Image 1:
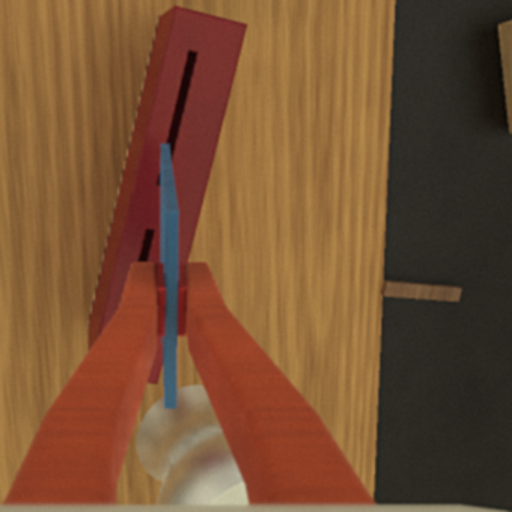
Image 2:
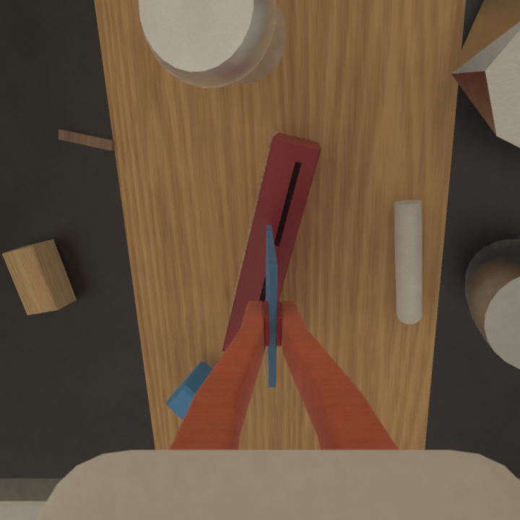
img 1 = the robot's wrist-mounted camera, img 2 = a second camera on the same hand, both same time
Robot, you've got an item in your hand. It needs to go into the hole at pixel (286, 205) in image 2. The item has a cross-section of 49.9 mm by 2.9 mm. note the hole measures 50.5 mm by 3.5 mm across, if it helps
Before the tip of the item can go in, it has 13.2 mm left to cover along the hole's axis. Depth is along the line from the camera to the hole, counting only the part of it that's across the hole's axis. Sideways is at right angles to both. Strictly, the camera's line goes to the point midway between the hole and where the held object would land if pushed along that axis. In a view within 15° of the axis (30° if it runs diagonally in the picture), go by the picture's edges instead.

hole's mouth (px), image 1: [135, 292]
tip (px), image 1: [164, 213]
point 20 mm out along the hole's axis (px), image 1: [139, 311]
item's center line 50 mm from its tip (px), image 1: [167, 263]
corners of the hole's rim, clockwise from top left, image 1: [146, 228], [155, 230], [125, 355], [116, 353]
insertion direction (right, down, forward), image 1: [-0.10, -0.18, 0.98]
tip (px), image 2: [268, 267]
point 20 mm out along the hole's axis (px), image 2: [285, 214]
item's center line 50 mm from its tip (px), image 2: [270, 298]
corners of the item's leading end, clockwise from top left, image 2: [266, 225], [271, 225], [270, 308], [265, 308]
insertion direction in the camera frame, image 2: [0.10, -0.34, 0.94]
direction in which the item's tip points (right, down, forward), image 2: [0.00, -0.26, 0.97]
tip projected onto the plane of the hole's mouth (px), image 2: [270, 260]
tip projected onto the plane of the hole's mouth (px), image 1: [160, 205]

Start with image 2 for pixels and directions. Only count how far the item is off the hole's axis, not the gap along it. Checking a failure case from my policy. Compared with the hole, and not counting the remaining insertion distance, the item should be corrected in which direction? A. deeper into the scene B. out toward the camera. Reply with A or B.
B

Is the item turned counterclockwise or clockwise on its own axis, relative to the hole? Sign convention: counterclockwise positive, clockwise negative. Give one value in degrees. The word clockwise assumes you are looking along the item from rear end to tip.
14

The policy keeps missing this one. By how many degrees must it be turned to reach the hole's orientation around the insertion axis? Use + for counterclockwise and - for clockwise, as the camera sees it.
-14°

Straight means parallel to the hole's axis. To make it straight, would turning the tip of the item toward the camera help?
Yes

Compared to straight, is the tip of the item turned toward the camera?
No

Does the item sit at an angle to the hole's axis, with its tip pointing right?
no

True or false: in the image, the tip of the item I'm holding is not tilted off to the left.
False

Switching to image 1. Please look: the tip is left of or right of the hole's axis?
right

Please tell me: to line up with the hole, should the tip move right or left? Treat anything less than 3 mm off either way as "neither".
left
